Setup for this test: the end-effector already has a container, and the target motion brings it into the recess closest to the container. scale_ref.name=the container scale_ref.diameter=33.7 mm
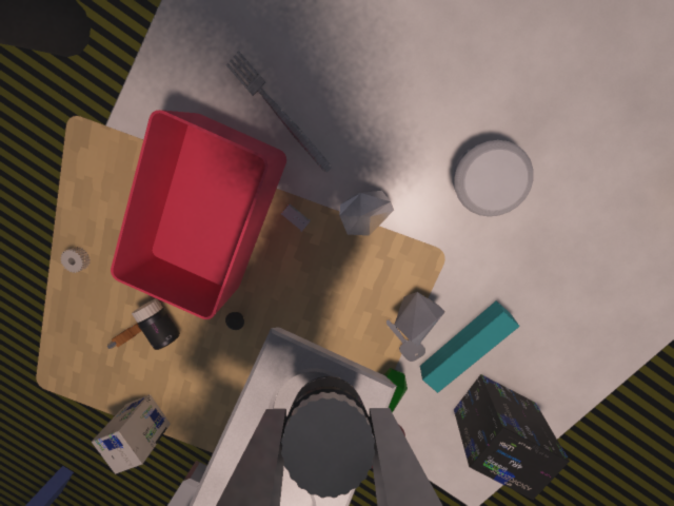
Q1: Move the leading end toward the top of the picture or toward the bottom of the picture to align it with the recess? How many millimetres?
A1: down, 5.4 mm

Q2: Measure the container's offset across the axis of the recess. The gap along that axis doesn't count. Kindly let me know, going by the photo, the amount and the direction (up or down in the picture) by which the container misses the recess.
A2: Up, 5.4 mm

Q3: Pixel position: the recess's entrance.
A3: (313, 415)

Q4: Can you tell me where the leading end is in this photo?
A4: (327, 413)

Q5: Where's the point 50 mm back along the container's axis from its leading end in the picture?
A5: (328, 445)

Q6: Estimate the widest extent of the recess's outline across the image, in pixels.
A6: 87 px

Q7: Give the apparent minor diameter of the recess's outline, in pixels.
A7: 83 px

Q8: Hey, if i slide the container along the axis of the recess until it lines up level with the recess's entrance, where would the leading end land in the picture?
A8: (327, 404)

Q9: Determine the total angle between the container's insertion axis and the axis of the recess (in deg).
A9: 1°
